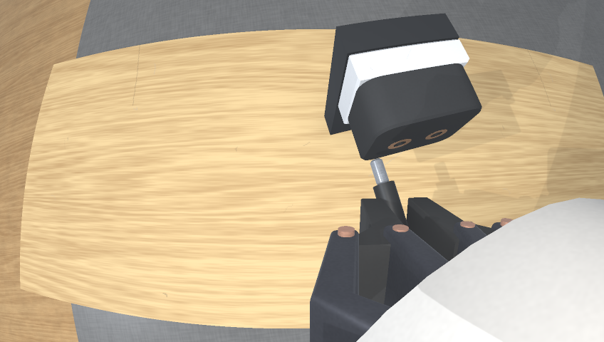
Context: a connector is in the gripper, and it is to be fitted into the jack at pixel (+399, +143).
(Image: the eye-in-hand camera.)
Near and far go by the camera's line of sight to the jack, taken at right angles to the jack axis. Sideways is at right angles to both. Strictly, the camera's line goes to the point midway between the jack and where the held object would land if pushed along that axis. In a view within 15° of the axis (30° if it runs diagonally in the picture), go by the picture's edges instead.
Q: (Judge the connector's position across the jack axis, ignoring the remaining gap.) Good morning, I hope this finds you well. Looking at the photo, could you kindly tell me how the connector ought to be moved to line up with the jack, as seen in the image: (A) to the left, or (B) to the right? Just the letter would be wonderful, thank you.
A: B
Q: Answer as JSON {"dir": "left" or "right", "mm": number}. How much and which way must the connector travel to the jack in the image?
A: {"dir": "right", "mm": 12}
